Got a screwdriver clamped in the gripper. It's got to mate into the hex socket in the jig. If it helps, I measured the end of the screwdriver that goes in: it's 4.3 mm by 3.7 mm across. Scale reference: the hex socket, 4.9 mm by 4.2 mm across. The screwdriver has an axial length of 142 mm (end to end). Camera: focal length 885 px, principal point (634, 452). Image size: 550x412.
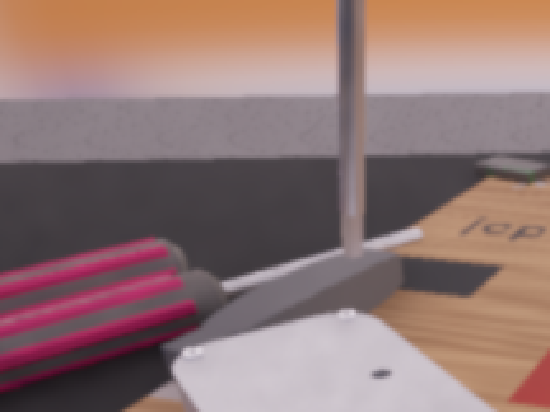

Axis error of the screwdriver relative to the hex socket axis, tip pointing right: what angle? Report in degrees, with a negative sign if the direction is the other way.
-7.3
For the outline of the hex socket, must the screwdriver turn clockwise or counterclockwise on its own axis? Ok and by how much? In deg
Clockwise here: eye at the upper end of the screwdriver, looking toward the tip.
Unclear from this view: somewhere between 33.0° clockwise and 18.0° counterclockwise. I'd look again from closer, or from another side.
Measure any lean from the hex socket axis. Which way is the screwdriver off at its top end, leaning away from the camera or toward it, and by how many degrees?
Toward the camera, 20.6°
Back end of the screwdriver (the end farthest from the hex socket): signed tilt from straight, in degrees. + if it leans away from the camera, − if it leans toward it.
-20.6°
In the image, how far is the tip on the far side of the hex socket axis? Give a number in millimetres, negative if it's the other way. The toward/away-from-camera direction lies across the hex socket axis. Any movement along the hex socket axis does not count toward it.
+1.1
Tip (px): (352, 252)
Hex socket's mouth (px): (381, 374)
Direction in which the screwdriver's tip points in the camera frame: [-0.23, 0.63, 0.74]
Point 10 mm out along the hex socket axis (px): (373, 330)
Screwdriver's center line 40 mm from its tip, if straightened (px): (312, 24)
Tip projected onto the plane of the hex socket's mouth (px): (373, 372)
